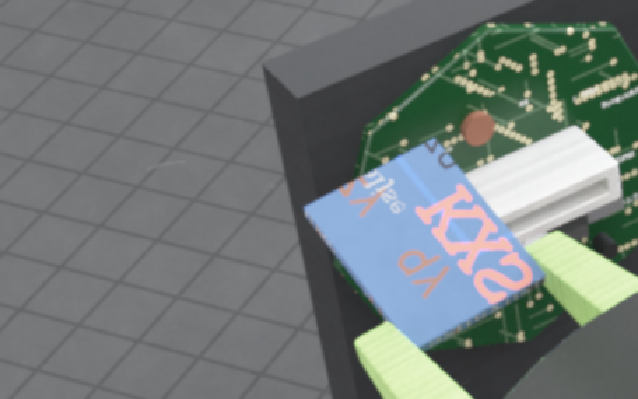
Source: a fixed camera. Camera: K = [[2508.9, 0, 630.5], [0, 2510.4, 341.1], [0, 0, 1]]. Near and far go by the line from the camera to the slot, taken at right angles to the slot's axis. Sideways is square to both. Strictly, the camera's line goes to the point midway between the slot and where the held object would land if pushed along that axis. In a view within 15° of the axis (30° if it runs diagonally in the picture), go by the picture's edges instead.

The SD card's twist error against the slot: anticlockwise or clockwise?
The twist error is anticlockwise.
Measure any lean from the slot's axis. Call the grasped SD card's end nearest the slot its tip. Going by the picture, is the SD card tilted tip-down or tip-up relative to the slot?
tip-up
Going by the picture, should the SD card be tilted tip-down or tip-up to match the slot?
tip-down
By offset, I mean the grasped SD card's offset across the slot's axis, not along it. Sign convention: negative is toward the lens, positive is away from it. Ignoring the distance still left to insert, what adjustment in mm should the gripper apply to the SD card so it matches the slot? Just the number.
41.7
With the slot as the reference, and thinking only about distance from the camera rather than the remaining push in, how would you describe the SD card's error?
Closer to the camera than the target
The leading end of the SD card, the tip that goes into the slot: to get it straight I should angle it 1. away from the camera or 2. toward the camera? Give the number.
1
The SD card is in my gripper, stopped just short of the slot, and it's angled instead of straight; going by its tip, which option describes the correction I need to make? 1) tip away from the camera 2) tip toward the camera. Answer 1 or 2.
1
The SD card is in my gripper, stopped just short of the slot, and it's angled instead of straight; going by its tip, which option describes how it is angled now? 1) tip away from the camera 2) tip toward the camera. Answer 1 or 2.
2
